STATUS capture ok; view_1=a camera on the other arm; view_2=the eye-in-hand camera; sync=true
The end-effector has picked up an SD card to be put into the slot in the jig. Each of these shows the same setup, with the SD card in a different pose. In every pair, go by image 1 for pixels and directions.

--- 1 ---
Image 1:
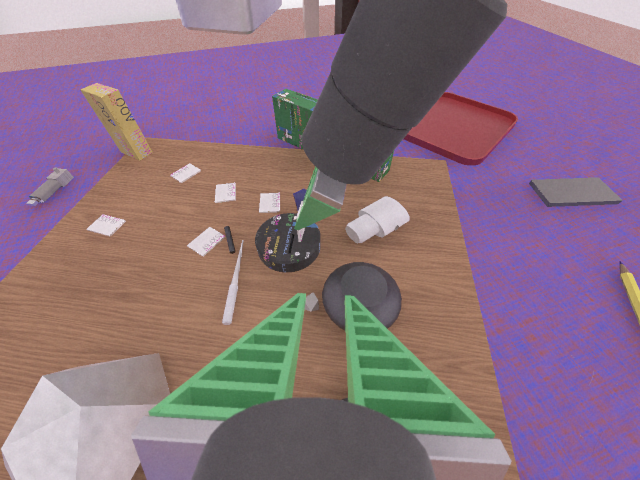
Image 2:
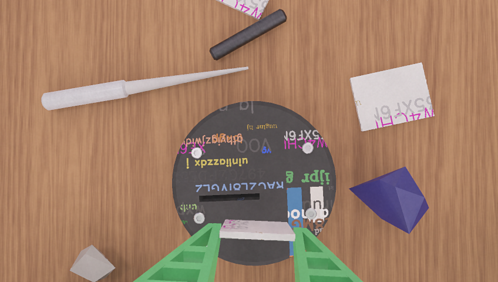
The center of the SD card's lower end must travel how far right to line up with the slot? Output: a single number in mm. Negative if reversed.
-12.2
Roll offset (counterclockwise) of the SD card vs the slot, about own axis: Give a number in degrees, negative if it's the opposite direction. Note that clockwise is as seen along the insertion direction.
-5
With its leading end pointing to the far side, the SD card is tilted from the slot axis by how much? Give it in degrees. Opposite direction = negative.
-2
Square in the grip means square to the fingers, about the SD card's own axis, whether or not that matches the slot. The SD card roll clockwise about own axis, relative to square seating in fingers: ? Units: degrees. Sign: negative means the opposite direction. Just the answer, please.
0
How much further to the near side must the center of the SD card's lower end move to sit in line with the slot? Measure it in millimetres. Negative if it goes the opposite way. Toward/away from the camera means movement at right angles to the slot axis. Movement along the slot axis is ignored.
7.8
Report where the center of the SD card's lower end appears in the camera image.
[302, 233]
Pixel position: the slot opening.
[291, 243]
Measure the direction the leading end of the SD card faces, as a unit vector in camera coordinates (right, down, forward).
[0.03, 0.65, 0.76]
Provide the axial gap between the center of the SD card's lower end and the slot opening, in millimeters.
5.0

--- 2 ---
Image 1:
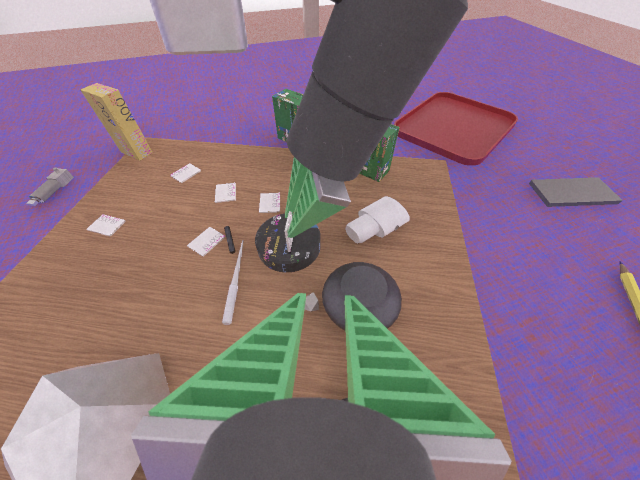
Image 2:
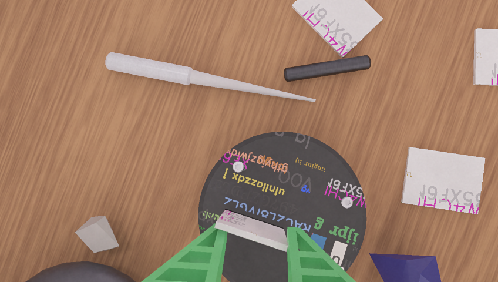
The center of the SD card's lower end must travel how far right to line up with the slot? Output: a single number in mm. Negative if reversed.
0.1
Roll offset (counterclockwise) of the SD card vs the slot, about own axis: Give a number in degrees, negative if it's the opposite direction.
0
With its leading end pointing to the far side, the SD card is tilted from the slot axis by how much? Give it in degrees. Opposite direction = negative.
0
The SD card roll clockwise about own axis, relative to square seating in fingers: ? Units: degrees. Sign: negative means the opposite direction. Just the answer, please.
16
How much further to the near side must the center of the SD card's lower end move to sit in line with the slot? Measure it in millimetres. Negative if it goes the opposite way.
0.1
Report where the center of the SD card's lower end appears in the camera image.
[291, 242]
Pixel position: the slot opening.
[291, 243]
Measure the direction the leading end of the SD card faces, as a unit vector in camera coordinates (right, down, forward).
[0.01, 0.62, 0.78]
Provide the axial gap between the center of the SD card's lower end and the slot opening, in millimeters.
1.8

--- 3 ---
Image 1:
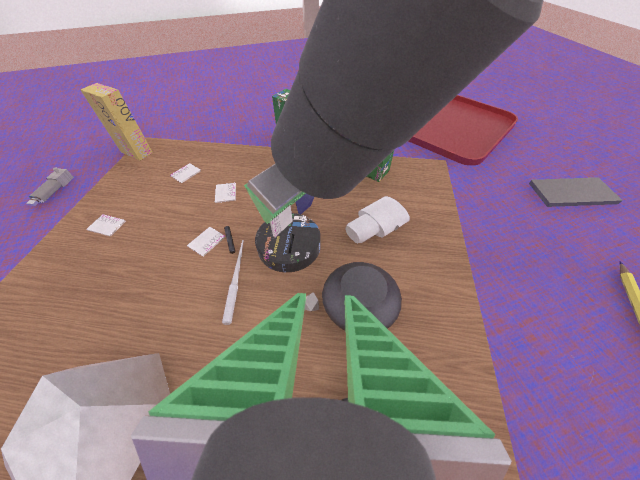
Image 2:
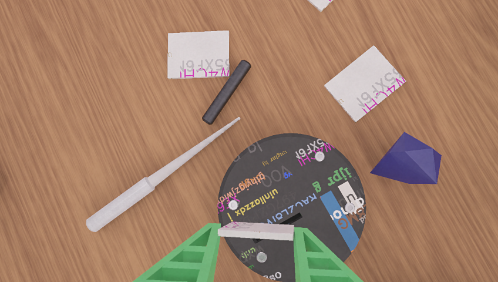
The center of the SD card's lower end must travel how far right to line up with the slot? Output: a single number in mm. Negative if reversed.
5.5
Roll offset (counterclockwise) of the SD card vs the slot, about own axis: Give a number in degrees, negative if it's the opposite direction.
-32
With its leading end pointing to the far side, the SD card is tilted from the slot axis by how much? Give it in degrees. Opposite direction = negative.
2
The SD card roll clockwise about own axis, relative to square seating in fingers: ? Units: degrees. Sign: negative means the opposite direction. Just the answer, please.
0
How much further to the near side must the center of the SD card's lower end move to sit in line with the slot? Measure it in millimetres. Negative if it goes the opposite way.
-1.7
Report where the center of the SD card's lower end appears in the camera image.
[283, 228]
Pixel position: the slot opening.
[291, 243]
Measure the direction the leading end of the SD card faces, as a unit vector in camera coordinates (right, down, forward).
[0.01, 0.59, 0.80]
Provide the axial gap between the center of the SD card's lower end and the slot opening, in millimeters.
25.9

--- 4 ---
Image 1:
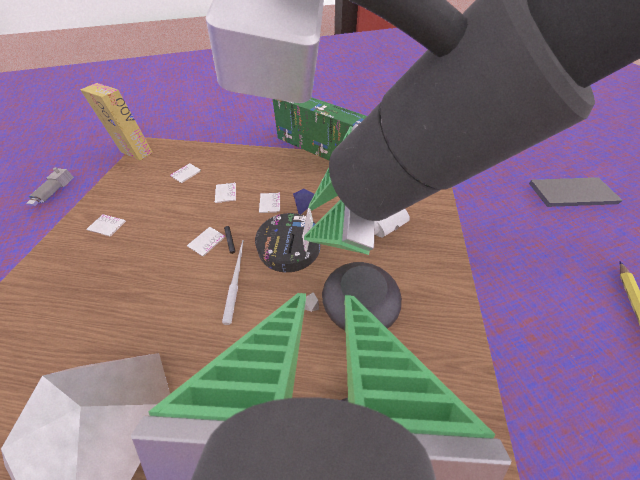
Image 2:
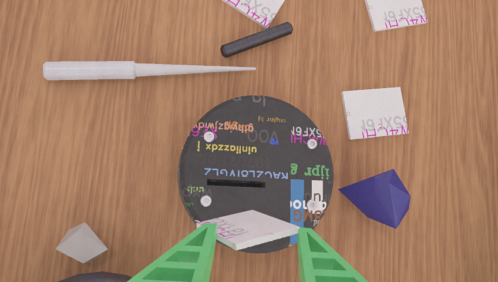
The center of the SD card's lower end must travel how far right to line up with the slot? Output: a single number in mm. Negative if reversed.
-12.7
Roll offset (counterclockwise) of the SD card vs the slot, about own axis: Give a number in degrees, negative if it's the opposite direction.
12
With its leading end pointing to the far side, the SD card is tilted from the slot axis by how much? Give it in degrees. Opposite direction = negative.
-15
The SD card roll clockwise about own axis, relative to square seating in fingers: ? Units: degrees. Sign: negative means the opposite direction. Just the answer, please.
-8
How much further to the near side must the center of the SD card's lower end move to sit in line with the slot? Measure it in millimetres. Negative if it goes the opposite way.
-8.8
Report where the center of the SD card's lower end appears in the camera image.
[304, 243]
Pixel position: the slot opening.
[291, 243]
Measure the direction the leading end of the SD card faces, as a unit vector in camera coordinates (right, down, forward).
[-0.20, 0.80, 0.56]
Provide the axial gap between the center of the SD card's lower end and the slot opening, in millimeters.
9.0
